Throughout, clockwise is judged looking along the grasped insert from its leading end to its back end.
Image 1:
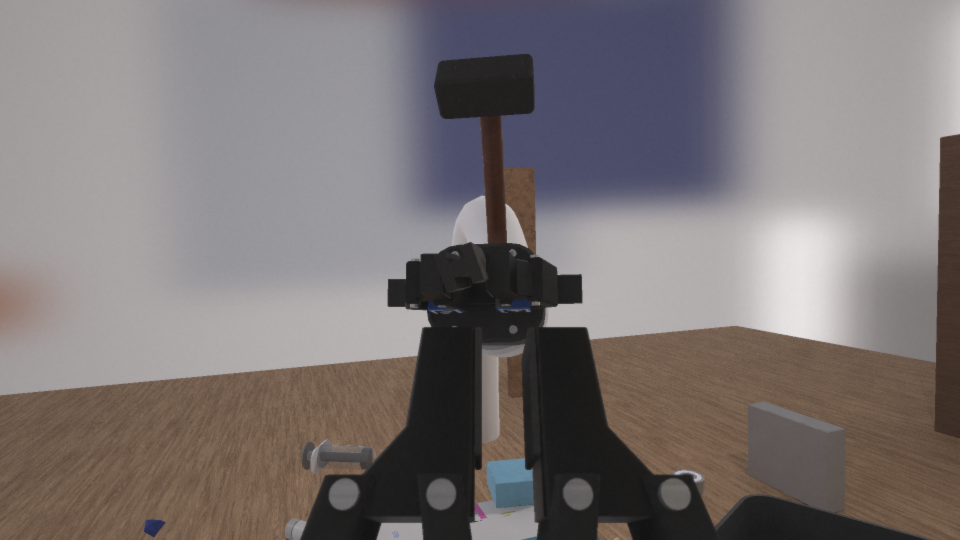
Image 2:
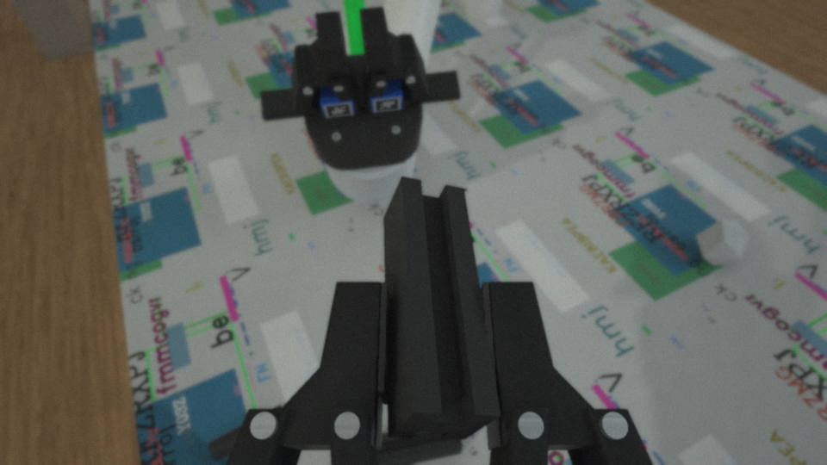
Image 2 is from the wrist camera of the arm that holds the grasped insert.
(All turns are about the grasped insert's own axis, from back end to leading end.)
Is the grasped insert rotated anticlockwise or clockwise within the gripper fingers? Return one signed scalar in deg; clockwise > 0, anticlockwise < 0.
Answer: -18
